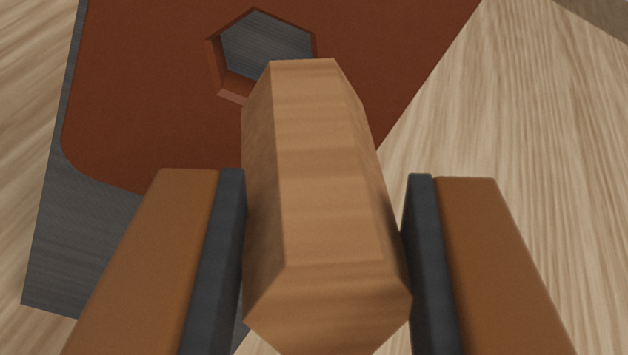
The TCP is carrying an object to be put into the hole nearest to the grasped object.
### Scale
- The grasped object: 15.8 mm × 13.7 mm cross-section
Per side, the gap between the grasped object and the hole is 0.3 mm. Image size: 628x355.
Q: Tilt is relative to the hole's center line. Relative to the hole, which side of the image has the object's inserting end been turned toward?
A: Left
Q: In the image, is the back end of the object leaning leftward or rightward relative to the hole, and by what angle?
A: Rightward, 8°
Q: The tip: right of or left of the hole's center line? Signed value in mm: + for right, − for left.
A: 6.1
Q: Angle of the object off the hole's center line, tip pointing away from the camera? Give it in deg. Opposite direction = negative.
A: 3
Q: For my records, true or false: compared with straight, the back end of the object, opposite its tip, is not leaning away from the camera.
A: True
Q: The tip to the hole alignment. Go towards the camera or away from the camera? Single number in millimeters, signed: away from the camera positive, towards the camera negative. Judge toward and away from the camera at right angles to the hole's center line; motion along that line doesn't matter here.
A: 2.0
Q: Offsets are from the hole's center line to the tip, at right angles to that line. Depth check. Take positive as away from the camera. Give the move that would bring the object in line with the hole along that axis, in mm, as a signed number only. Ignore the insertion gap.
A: +2.0
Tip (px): x=302, y=106
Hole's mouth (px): x=263, y=65
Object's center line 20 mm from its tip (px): x=317, y=212
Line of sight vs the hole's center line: 32°
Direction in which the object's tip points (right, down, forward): [-0.10, -0.65, 0.75]
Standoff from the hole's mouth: 11.3 mm
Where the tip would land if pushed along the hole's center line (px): x=307, y=60
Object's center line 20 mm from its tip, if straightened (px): x=290, y=216
